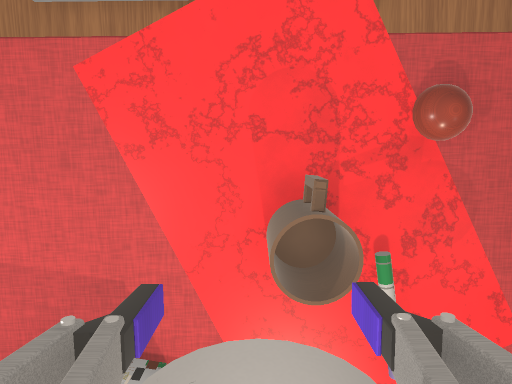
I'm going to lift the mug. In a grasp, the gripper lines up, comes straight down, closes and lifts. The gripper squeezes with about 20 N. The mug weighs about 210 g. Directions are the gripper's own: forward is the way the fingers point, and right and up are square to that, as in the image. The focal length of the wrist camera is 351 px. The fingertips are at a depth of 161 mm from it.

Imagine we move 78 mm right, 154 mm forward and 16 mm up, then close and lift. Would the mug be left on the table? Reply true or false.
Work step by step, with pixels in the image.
Open fingertips: [296, 208] and [393, 207]
Their height above the table: 63 mm
Way in: a finger hits the mug at [299, 218].
Answer: true
